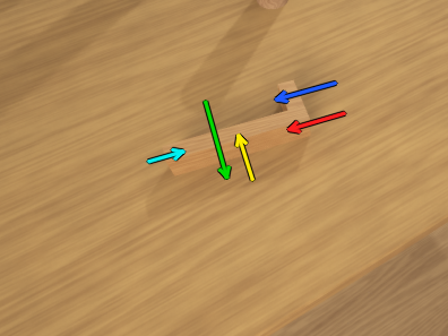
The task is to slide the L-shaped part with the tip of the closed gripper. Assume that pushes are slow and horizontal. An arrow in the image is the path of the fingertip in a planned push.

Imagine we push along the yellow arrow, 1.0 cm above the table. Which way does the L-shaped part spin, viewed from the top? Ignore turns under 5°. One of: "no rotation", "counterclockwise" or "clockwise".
clockwise
